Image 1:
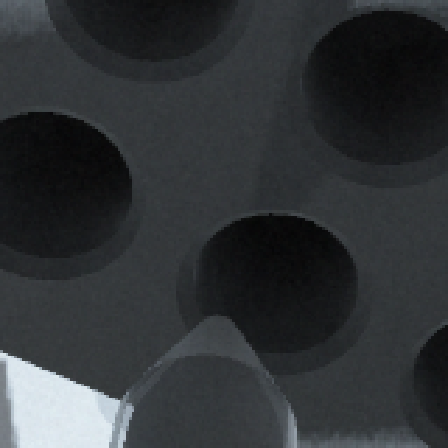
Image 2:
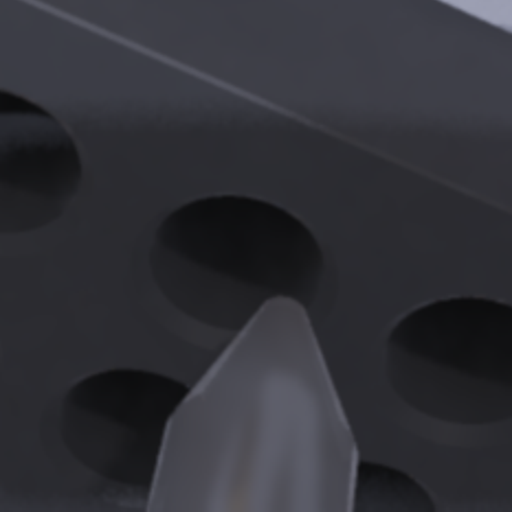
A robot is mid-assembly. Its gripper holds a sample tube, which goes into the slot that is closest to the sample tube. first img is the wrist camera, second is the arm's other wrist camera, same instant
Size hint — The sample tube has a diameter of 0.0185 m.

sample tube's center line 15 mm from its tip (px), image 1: (206, 424)
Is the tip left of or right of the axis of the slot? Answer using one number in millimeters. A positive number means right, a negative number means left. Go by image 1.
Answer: -6
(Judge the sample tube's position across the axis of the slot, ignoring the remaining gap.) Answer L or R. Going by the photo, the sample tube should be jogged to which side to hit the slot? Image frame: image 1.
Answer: R
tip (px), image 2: (283, 312)
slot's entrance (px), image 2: (234, 275)
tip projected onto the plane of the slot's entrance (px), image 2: (289, 273)
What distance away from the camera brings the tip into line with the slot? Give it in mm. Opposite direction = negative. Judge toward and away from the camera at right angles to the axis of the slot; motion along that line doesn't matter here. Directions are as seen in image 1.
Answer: -1
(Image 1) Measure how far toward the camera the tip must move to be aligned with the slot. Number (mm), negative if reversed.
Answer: 1
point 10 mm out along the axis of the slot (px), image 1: (269, 355)
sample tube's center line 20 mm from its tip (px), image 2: (255, 480)
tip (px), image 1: (217, 333)
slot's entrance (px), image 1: (274, 294)
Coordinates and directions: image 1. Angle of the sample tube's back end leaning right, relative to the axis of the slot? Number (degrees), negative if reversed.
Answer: 1
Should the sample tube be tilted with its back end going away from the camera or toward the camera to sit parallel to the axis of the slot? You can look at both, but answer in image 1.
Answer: away
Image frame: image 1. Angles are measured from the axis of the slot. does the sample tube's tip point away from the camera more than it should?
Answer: yes
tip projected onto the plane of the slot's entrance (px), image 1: (222, 298)
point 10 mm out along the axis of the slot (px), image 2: (220, 343)
